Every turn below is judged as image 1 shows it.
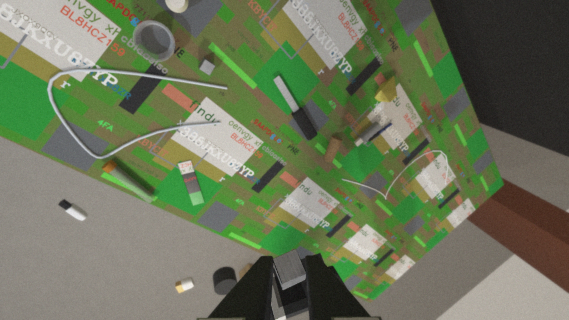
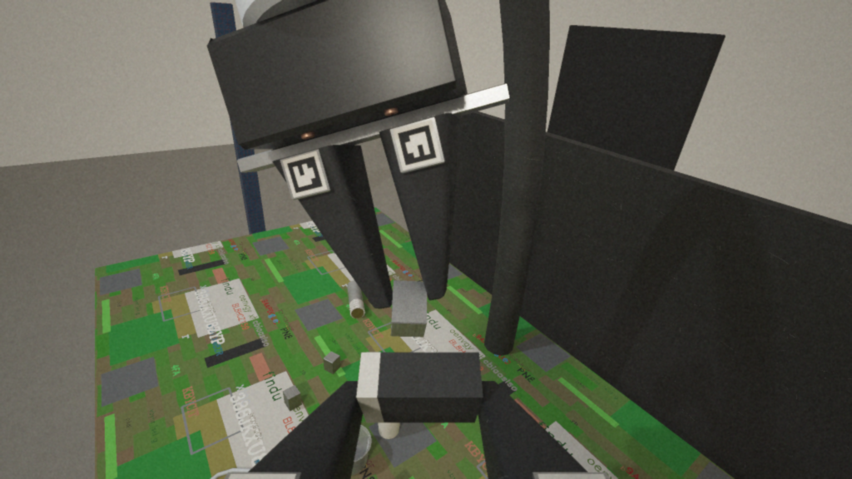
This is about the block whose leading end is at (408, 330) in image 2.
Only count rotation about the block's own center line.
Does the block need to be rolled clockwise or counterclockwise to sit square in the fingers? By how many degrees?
23 deg clockwise
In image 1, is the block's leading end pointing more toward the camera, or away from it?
away
